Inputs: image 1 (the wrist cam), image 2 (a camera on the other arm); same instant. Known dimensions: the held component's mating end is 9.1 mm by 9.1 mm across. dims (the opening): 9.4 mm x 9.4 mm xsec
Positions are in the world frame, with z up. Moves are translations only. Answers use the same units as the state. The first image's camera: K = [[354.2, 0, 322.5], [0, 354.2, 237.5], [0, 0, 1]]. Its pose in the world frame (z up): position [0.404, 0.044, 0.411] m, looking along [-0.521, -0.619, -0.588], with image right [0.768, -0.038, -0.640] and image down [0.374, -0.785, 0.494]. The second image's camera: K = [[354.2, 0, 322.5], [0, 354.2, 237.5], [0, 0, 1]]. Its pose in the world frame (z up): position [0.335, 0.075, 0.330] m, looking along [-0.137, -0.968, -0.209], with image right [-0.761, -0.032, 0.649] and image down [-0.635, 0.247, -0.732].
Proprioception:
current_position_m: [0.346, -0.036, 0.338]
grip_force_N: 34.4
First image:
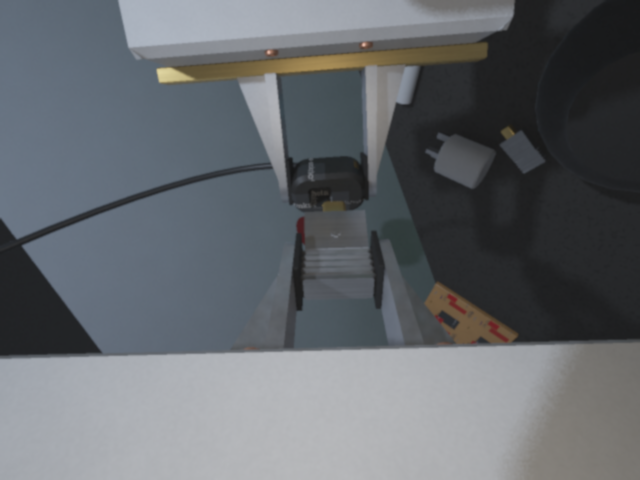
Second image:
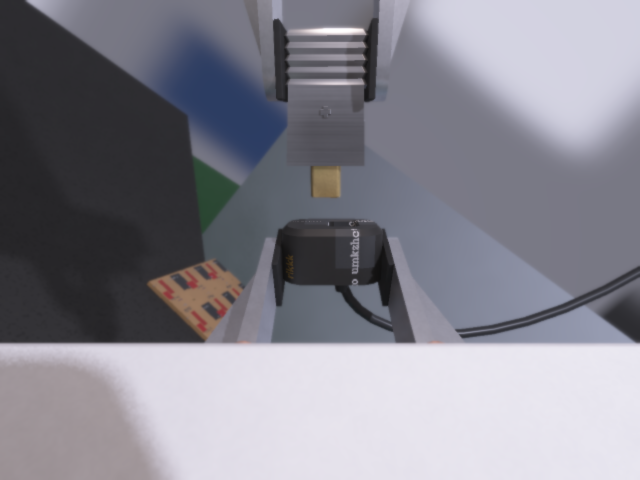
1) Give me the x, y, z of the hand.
[0.346, -0.036, 0.338]

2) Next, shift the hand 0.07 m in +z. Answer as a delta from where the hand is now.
[0.000, 0.000, 0.070]
